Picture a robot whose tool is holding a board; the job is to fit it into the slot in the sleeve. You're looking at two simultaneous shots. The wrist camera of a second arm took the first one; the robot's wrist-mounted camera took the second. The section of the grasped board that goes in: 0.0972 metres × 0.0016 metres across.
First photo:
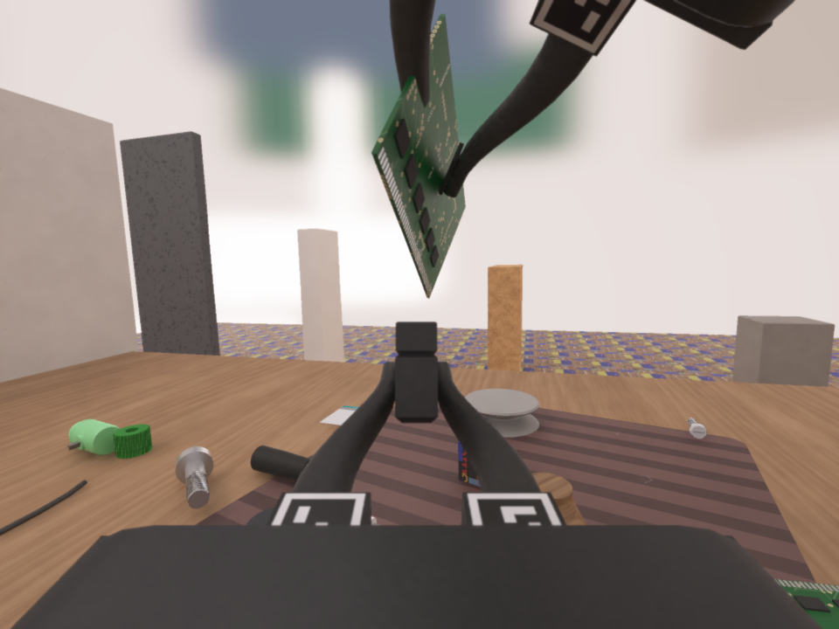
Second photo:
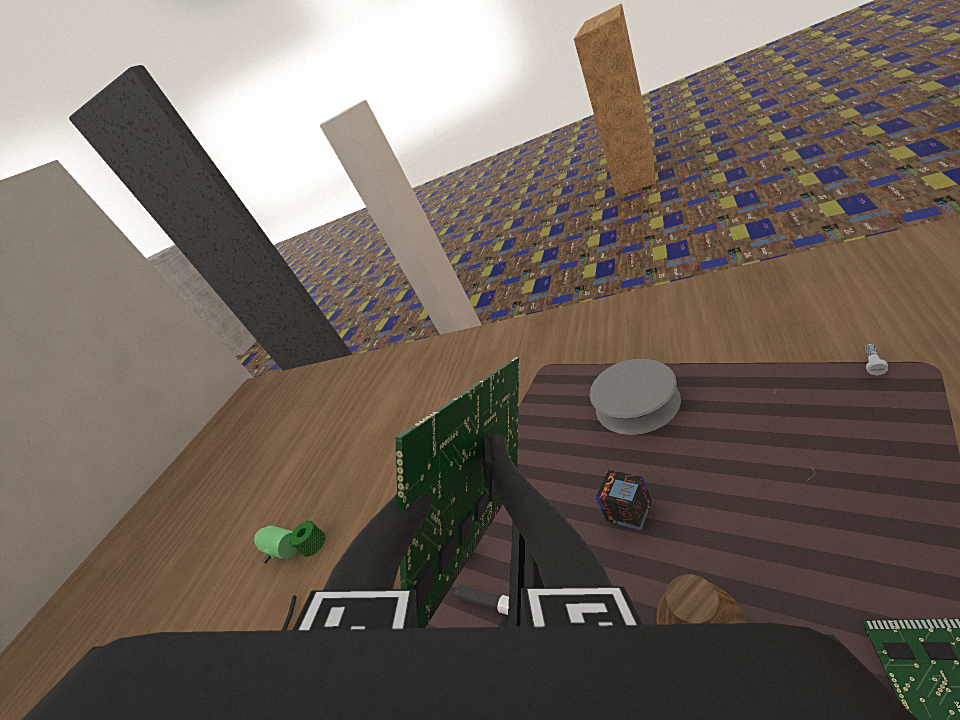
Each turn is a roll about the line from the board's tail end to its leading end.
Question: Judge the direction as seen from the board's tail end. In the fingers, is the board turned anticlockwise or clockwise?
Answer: clockwise
